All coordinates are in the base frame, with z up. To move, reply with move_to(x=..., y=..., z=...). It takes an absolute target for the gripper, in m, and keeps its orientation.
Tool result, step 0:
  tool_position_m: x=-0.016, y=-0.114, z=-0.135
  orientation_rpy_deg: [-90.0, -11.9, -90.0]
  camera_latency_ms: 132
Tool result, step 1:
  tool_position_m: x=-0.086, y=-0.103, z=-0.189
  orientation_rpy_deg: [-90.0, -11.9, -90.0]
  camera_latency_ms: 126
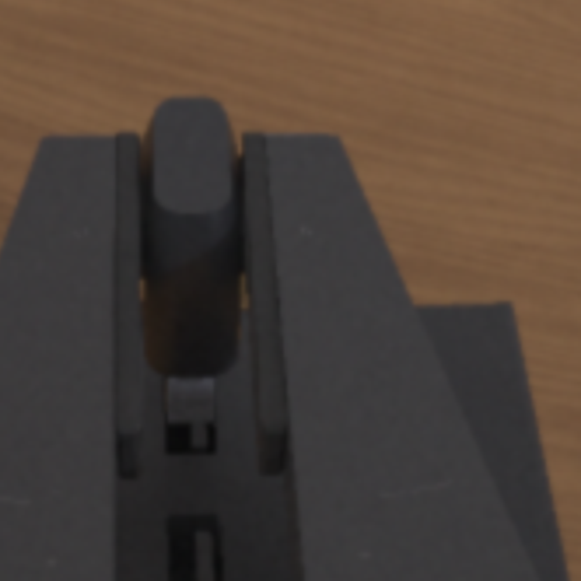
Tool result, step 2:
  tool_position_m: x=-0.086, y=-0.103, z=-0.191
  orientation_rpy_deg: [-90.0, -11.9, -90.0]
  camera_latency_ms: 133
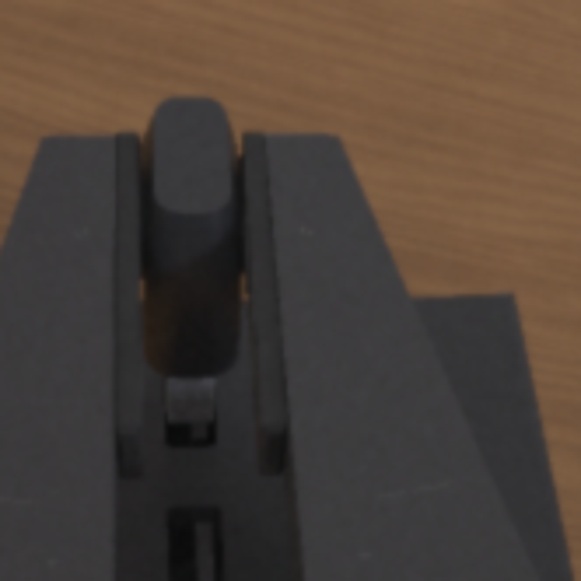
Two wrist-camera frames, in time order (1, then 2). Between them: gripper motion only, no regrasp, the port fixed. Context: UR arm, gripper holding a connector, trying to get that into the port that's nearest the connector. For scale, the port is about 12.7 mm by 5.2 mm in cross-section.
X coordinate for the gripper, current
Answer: -0.086

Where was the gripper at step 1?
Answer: x=-0.086, y=-0.103, z=-0.189
